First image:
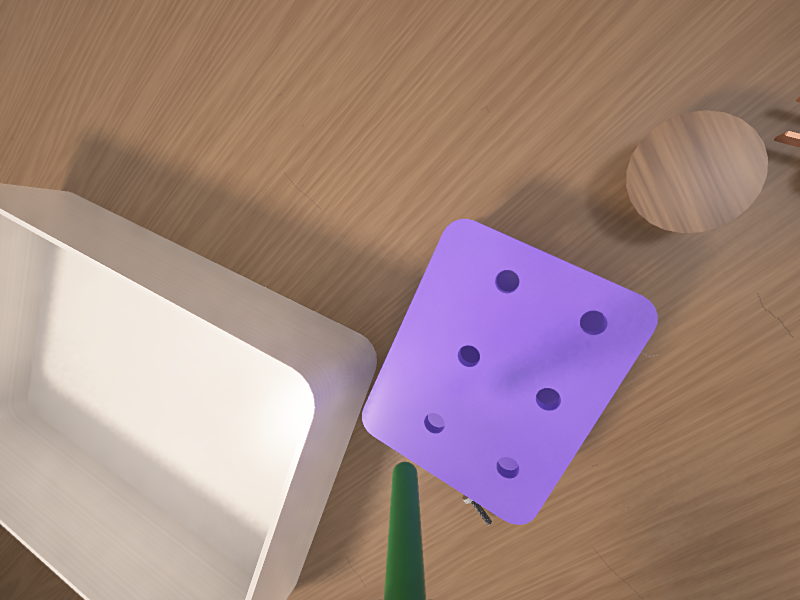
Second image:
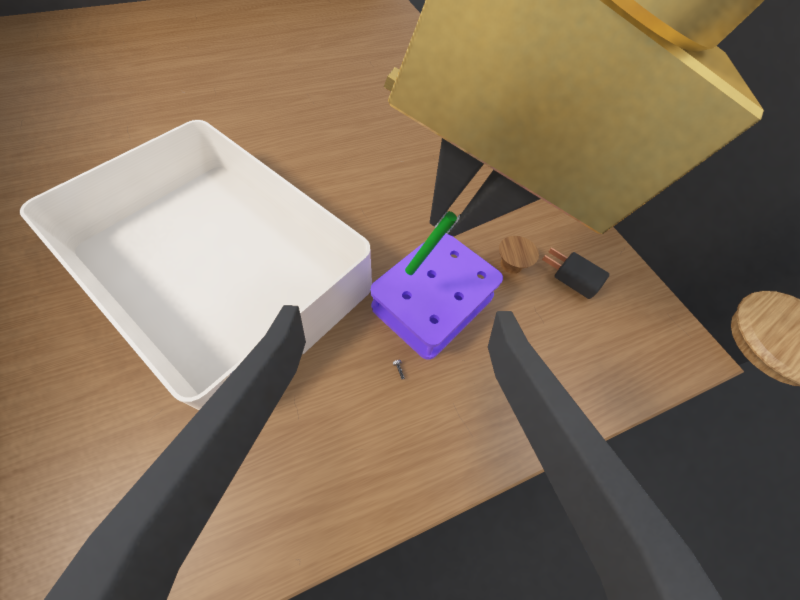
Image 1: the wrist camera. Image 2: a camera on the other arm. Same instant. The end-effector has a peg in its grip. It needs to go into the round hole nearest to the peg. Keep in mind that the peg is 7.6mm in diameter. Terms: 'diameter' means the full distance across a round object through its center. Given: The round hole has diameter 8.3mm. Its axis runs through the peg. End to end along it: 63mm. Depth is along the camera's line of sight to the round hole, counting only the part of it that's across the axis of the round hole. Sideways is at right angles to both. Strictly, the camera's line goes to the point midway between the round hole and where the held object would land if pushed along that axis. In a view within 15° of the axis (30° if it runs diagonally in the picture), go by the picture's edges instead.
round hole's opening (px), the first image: (434, 423)
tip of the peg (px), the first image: (404, 474)
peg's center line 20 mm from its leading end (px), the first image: (404, 512)
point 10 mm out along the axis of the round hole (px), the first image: (427, 435)
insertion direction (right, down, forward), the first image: [0.32, -0.11, 0.94]
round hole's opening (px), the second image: (406, 295)
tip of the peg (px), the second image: (409, 271)
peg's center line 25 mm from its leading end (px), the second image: (424, 251)
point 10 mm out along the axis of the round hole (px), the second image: (407, 289)
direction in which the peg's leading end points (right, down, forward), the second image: [-0.38, 0.46, 0.80]
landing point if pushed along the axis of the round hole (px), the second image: (406, 295)
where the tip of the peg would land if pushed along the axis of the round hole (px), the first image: (434, 423)
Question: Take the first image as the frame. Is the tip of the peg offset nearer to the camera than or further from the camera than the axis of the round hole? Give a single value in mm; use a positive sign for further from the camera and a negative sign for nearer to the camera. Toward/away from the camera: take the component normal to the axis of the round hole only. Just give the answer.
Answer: -0.1
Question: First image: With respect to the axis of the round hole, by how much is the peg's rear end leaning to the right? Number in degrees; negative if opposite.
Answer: 13
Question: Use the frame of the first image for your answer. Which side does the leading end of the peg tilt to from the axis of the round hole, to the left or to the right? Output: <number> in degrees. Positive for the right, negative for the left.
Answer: -13
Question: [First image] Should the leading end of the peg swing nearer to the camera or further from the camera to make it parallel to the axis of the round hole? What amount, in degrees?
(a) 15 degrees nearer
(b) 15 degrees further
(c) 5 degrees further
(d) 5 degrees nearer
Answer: a
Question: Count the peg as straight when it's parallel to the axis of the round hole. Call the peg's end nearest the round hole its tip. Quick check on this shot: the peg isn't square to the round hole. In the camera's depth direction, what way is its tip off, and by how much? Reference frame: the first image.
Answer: Away from the camera, 15°
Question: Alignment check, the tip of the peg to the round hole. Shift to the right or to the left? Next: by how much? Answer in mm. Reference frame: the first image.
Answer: 0.1 mm right
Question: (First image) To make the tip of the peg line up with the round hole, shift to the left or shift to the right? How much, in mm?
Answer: 0.1 mm right
